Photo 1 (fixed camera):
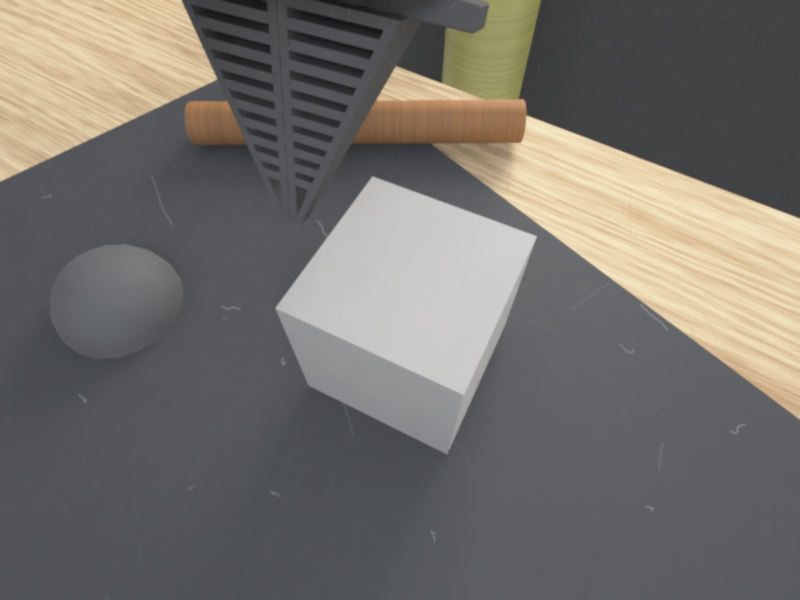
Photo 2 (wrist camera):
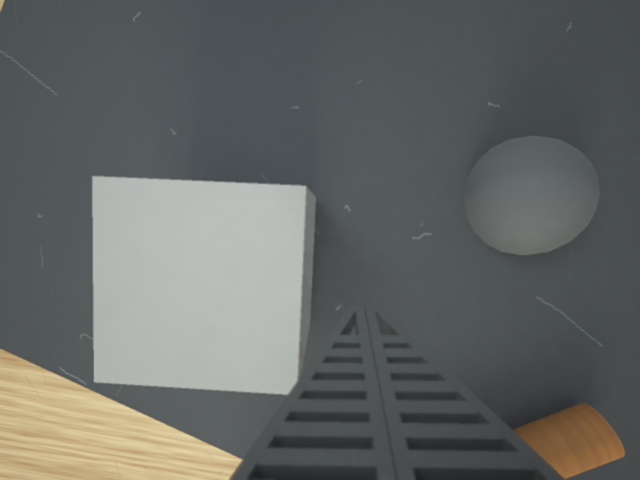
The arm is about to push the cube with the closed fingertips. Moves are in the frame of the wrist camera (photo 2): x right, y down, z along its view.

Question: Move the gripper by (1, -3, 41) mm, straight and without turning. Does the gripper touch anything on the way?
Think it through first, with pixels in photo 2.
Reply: Path of the gripper's tip: (364, 311) to (354, 283)
Height above the table: 54 mm to 13 mm
After 25 mm, a finger hits the cube at (297, 382).
Answer: Yes.
